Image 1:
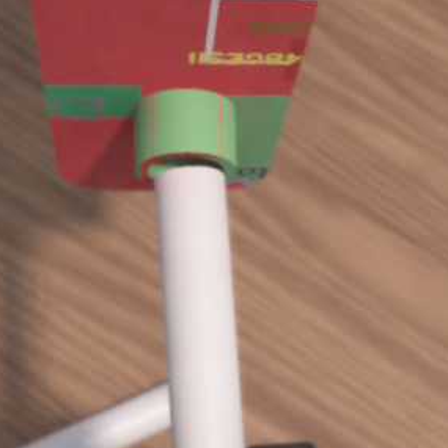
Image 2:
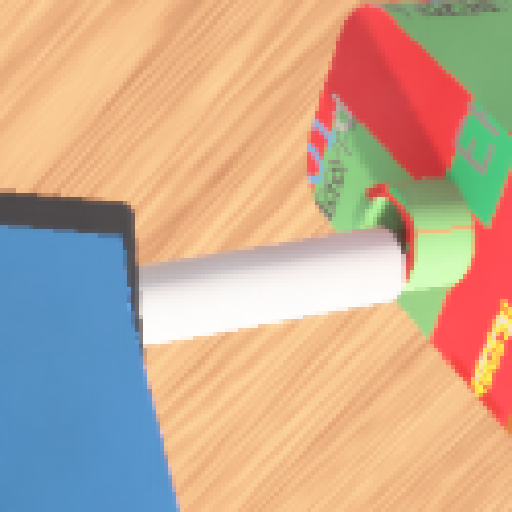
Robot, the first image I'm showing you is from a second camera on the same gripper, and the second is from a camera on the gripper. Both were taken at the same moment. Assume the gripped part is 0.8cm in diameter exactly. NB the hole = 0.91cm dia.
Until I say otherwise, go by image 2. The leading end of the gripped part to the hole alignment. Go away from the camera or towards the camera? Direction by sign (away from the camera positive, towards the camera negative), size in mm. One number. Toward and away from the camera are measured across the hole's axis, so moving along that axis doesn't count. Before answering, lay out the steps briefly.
Image 2: leading end at [383, 263], hole at [383, 238]
Image 1: leading end at [189, 179], hole at [185, 171]
Let g be the gap along the axis, d the offset away from image 2's camera, and s the offset downward in image 2
s ≈ 2.6 mm
In image 2 it looks 0.4 mm out along the axis: 0.83 g + 0.56 d = 0.4
In image 1 it looks 0.4 mm across the axis (right is positive): 0.61 d + 0.79 s = 0.4
Solving: g = 2.3 mm, d = -2.7 mm
So: 2.7
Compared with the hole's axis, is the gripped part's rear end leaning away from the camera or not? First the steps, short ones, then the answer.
If it were straight, the gripped part would be seen about 56° from end-on
It's seen about 58° from end-on
Its rear end leans 58 - 56 = 2° away from the camera, so its leading end points towards the camera
So: Yes
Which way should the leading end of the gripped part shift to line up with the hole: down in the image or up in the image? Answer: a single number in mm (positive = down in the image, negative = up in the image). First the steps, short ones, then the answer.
Leading end at [383, 263], hole at [383, 238]
Gap along the axis ≈ 2.4 mm
Pushed straight in, it lands at [401, 261]
Its miss has a component of 24.4 px down in the image
Scale that way ≈ 9.27 px/mm
Offset = 24.4 / 9.27 = 2.6 mm
So: -2.6
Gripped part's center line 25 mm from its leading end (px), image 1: [204, 394]
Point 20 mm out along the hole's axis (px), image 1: [189, 338]
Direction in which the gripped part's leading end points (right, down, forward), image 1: [-0.07, -0.99, 0.10]
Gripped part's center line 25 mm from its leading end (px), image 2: [174, 300]
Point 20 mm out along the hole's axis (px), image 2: [223, 258]
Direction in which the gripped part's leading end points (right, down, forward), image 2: [0.92, -0.16, 0.36]
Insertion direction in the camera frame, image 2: [0.91, -0.12, 0.39]
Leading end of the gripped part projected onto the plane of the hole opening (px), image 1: [188, 159]
